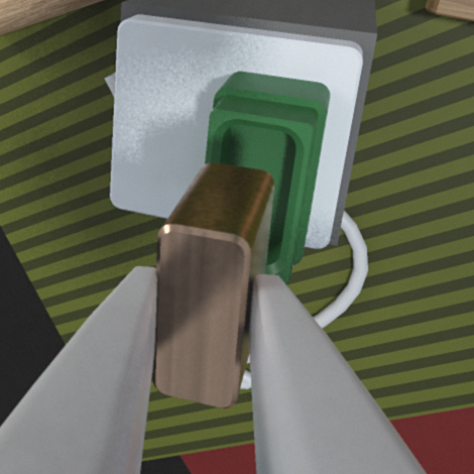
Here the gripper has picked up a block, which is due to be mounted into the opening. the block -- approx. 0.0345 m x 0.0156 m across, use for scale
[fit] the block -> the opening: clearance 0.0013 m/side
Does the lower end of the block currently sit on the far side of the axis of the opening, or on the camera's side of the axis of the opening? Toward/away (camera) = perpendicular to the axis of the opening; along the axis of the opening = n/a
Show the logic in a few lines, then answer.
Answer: Leading end at (231, 240), opening at (250, 200)
Gap along the axis ≈ 26.1 mm
Pushed straight in, it lands at (252, 191)
Its miss has a component of 8.7 px towards the camera
Scale that way ≈ 3.64 px/mm
Offset = 8.7 / 3.64 = 2.4 mm
Final answer: Camera's side

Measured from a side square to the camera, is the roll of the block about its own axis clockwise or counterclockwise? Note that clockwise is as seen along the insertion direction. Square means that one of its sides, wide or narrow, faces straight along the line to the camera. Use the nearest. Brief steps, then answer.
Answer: Across its leading end, its midline runs from (199, 234) to (264, 246)
Square to the camera, that would run from (201, 227) to (262, 253)
So it's rolled about 16° counterclockwise
Final answer: Counterclockwise

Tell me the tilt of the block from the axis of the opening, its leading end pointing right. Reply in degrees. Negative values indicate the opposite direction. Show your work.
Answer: Leading end at (231, 240)
20 mm back along its center line: (210, 291)
If it were straight, that would be at (210, 291)
The difference has a component of 0.0 px right
At about 5.56 px/mm, that's 0.0 / 5.56 = 0.0 mm
Its rear end leans asin(0.0 / 20) = 0° that way
Final answer: 0

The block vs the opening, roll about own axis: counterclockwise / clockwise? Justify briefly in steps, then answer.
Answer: Across its leading end, its midline runs from (199, 234) to (264, 246)
Matched to the opening, that would run from (199, 233) to (264, 247)
So it's rolled about 2° counterclockwise
Final answer: Counterclockwise

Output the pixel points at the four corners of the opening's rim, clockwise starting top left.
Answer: (222, 124), (297, 136), (276, 272), (208, 257)

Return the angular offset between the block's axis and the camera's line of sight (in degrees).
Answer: 30°

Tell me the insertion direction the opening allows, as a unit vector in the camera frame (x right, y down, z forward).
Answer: [0.28, -0.32, 0.91]

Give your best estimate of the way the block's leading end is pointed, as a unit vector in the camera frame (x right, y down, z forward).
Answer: [0.28, -0.32, 0.91]
